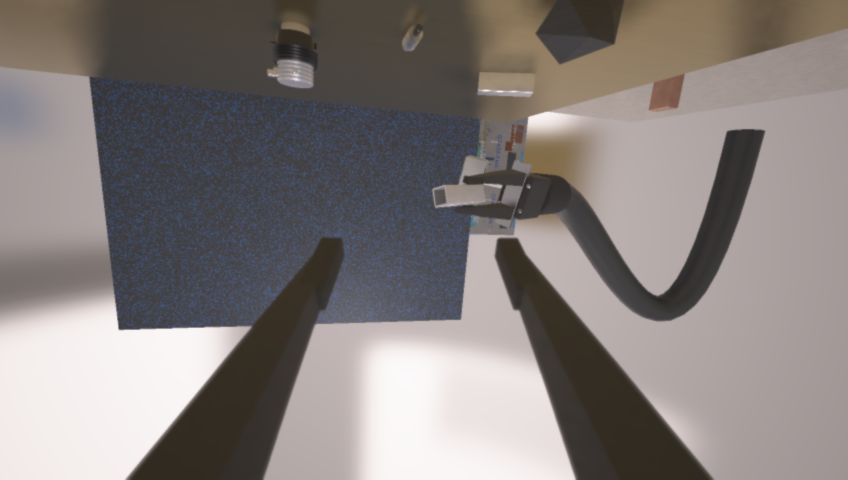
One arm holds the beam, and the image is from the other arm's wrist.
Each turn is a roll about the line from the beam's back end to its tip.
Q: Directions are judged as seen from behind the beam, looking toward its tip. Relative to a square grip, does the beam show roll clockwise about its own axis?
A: Yes

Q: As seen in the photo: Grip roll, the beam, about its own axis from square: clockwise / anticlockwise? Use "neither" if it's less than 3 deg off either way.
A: Anticlockwise

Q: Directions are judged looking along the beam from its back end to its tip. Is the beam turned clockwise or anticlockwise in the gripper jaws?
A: Clockwise

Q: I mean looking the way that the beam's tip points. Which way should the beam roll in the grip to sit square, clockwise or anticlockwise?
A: Anticlockwise
